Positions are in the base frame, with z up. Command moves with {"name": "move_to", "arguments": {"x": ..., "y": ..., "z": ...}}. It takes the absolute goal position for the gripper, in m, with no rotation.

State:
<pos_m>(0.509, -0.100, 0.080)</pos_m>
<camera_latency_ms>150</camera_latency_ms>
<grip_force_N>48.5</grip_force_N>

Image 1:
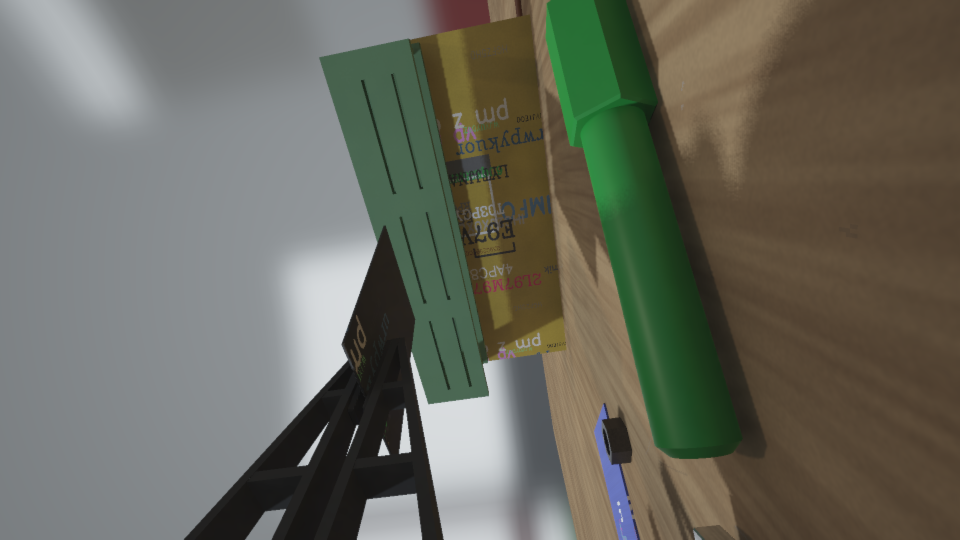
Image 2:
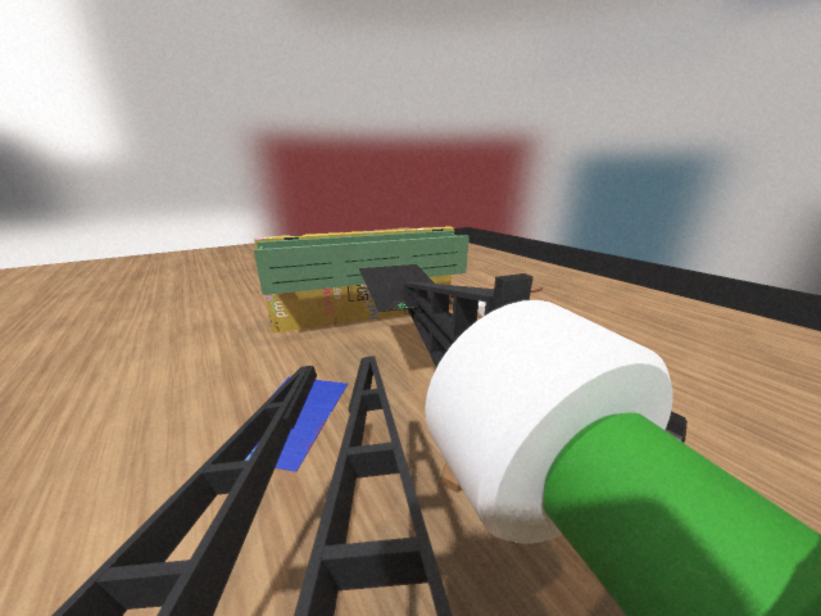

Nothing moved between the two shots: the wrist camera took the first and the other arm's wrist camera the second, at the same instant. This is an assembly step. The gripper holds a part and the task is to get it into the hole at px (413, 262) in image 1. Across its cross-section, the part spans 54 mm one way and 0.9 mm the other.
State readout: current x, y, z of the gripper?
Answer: (0.509, -0.100, 0.080)
